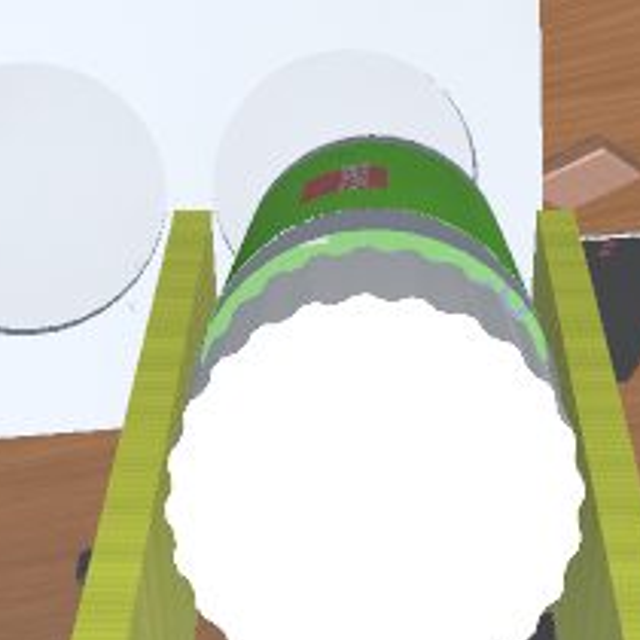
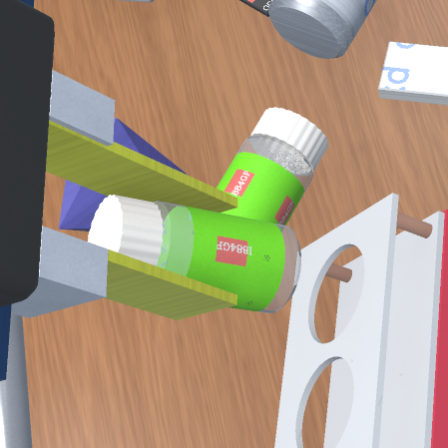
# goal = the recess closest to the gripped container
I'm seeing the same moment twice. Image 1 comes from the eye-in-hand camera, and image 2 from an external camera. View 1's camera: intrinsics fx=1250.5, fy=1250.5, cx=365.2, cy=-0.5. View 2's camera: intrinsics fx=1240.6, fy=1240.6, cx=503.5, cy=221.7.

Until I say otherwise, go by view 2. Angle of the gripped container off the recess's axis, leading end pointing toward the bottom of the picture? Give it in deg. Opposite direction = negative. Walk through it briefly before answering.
Leading end at x=282, y=270
50 mm back along its center line: x=130, y=244
If it were straight, that would be at x=133, y=221
The difference has a component of 23.2 px toward the bottom of the picture
At about 3.43 px/mm, that's 23.2 / 3.43 = 6.8 mm
Its tail end leans asin(6.8 / 50) = 8° that way, so its leading end points toward the top of the picture
Final answer: -8

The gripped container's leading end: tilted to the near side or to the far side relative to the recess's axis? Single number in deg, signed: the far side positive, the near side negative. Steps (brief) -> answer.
If it were straight, the gripped container would be seen about 65° from end-on
It's seen about 62° from end-on
Its tail end leans 65 - 62 = 3° to the near side, so its leading end points to the far side
Final answer: 3

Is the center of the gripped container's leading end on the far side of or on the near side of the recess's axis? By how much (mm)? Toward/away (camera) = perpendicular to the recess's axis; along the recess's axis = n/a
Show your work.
View 2: leading end at x=282, y=270, recess at x=335, y=293
View 1: leading end at x=374, y=258, recess at x=347, y=181
Let g be the gap along the axis, d the offset away from view 2's camera, and s the offset downward in view 2
s ≈ -1.7 mm
In view 2 it looks 18.4 mm out along the axis: 0.89 g + 0.46 d = 18.4
In view 1 it looks -1.9 mm across the axis (right is positive): 0.83 d - 0.56 s = -1.9
Solving: g = 22.5 mm, d = -3.4 mm
Final answer: 3.4 mm to the near side
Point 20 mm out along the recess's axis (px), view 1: x=369, y=219
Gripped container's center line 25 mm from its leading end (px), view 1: x=374, y=332
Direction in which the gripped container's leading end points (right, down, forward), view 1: [0.01, -0.06, 1.00]
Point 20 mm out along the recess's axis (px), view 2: x=282, y=275
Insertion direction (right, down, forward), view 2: [0.77, 0.31, 0.55]
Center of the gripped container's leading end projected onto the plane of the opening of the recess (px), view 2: x=341, y=289
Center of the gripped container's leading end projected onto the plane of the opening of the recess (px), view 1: x=347, y=211

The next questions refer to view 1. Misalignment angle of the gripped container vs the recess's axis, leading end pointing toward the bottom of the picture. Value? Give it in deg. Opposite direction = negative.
0
